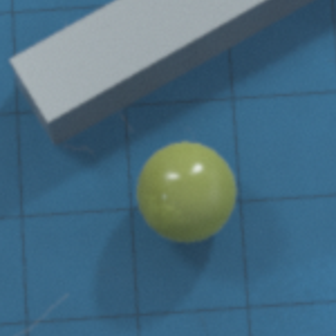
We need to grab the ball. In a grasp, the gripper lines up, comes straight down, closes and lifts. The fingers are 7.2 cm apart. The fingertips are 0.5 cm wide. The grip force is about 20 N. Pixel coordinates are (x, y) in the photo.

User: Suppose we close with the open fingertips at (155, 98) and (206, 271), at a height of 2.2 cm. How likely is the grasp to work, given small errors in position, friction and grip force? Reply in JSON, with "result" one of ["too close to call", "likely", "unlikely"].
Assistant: {"result": "likely"}
